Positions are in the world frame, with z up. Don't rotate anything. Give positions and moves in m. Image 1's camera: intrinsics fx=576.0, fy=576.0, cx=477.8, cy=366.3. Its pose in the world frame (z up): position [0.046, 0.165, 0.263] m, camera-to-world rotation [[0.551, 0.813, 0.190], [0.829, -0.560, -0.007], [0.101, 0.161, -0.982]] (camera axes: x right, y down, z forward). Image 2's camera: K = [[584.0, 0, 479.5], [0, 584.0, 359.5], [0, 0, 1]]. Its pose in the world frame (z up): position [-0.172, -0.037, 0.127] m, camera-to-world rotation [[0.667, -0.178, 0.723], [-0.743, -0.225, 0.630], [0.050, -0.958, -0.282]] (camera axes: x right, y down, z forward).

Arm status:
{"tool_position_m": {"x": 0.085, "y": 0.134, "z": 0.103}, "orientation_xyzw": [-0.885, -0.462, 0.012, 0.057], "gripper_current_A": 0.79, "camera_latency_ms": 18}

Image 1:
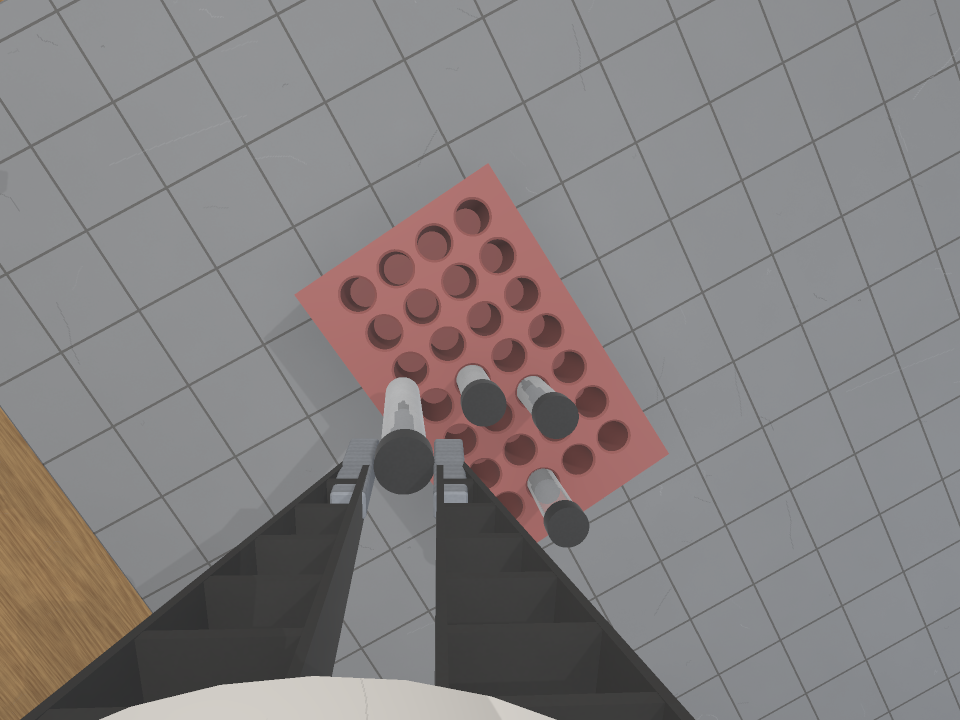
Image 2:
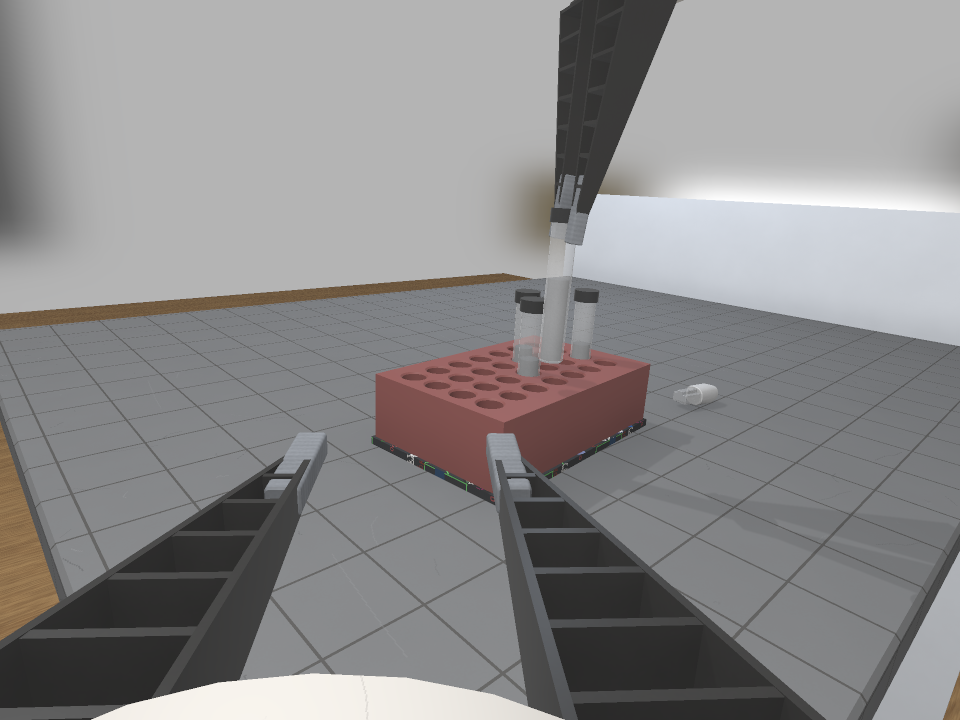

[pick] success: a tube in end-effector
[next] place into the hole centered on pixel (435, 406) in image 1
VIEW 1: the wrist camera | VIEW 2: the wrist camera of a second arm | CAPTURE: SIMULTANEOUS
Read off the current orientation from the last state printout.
[-0.885, -0.462, 0.012, 0.057]
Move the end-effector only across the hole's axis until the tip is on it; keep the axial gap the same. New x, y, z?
{"x": 0.100, "y": 0.140, "z": 0.103}
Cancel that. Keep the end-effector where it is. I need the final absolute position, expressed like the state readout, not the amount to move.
{"x": 0.085, "y": 0.134, "z": 0.103}
